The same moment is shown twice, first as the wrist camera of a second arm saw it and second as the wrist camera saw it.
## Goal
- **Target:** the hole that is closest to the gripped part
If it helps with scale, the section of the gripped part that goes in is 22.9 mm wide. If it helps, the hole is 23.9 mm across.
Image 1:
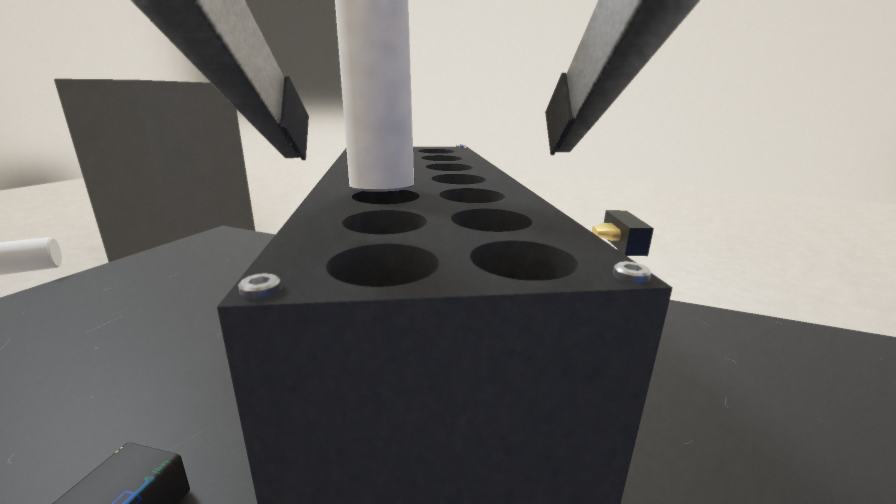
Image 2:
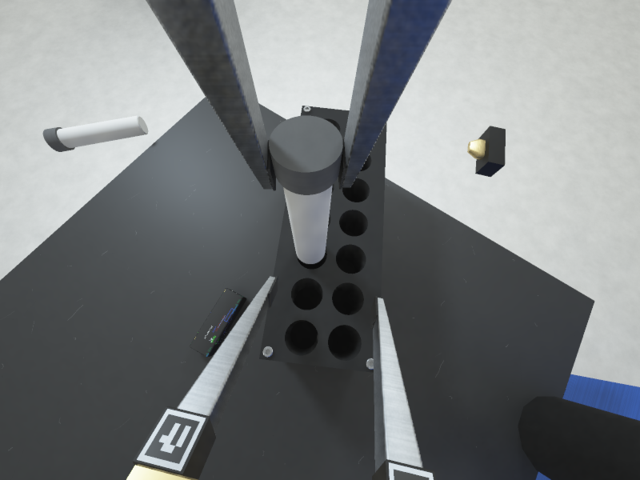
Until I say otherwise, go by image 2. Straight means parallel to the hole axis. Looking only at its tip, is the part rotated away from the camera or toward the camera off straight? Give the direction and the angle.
Toward the camera, 5°

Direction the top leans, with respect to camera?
Away from the camera.

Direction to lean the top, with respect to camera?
Toward the camera.

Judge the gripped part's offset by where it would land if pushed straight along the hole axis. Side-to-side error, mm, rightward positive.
-1.0 mm

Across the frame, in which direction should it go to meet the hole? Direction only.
right

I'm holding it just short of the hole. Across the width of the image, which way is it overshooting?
To the left.

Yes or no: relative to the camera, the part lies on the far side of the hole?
Yes

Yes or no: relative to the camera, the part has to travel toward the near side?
Yes
